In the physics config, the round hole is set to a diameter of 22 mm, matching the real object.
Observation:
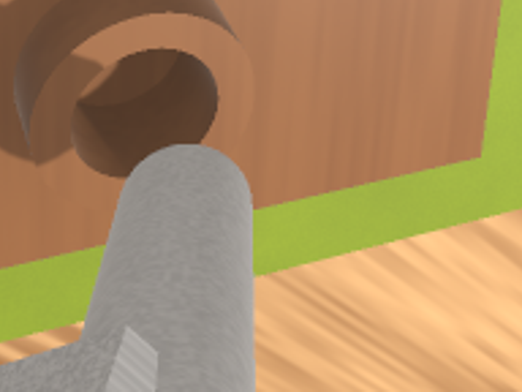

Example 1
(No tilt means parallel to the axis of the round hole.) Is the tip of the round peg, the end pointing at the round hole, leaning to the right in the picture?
Yes
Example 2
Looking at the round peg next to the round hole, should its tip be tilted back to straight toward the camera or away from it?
Its tip should be tilted back toward the camera.
